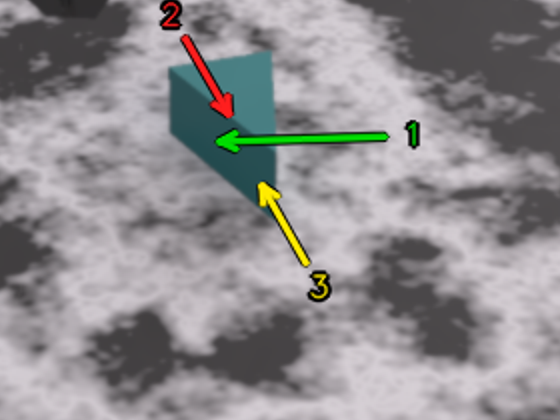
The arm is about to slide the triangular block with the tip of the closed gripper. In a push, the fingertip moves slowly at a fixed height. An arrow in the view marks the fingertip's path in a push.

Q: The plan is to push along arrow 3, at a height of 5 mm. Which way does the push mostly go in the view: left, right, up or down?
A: up

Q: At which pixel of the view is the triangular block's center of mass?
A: (238, 122)

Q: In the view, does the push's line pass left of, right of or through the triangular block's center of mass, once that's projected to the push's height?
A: Through it

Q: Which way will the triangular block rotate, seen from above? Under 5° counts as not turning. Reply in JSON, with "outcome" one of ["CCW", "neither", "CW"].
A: {"outcome": "neither"}
